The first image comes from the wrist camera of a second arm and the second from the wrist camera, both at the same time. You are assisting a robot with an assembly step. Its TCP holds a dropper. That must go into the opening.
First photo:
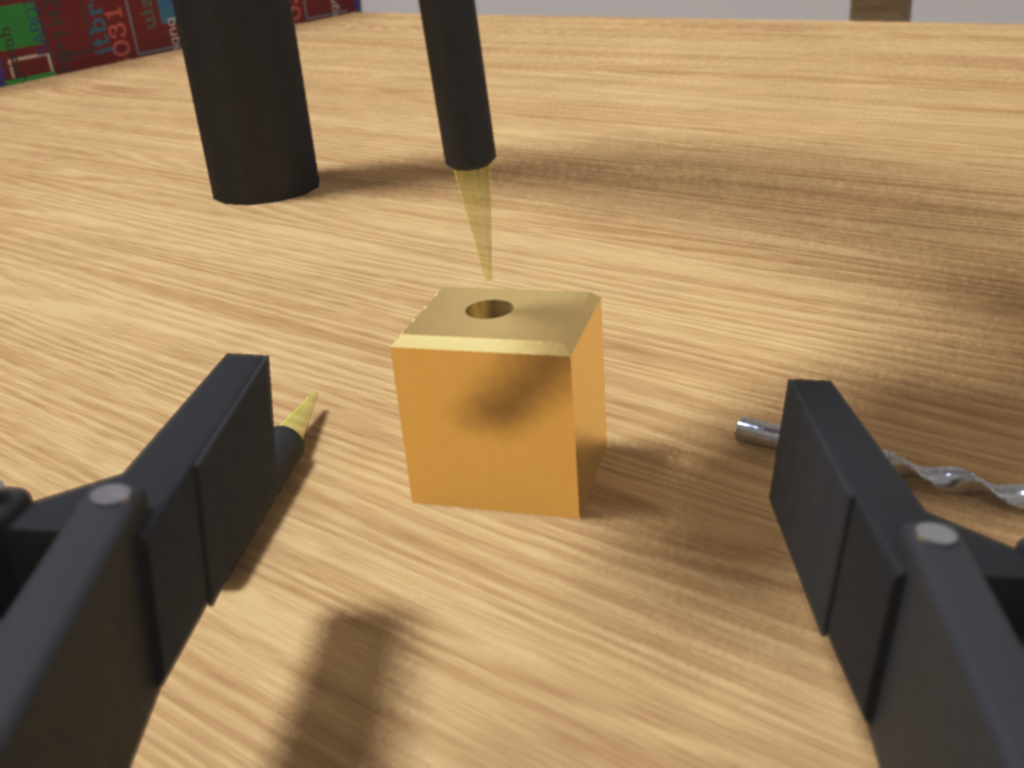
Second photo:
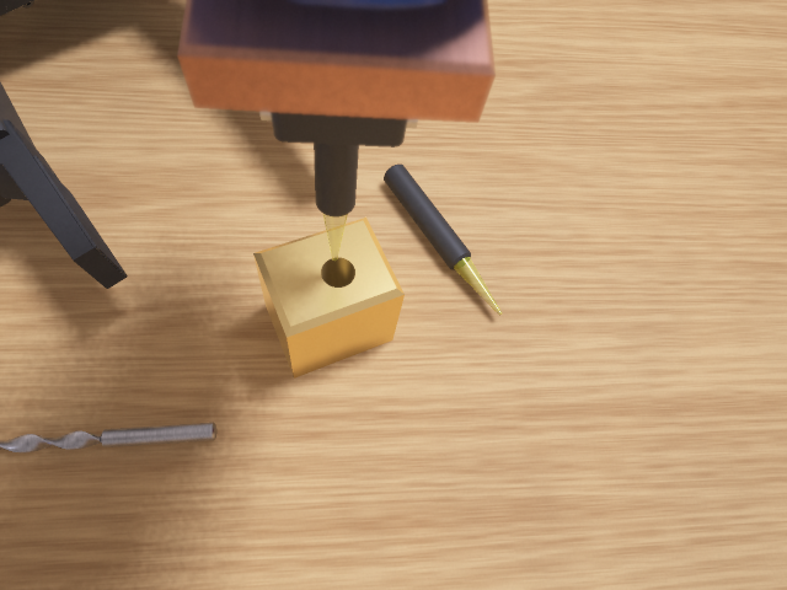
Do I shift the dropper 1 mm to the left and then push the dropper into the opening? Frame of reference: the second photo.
No. That move goes the wrong way. Swing the dropper's back end 5 deg nearer to the camera, pivoting on its leading end. Move the dropper 1 mm to the right. Then push it straight in.
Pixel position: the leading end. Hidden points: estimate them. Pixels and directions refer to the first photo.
(489, 279)
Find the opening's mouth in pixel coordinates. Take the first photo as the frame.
(489, 309)
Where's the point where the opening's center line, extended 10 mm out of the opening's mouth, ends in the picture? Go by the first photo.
(485, 263)
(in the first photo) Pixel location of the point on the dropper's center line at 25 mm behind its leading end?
(470, 159)
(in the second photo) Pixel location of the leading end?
(334, 259)
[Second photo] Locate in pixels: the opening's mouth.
(338, 272)
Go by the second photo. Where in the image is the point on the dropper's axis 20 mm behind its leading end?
(335, 214)
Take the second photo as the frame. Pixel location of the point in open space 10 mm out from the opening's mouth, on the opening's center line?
(338, 255)
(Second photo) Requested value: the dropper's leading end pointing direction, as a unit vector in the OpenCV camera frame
[-0.10, 0.51, 0.86]
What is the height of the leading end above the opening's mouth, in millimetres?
7
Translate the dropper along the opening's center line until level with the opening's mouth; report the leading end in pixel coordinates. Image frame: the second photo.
(334, 270)
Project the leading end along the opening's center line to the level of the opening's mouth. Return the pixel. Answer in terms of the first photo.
(491, 311)
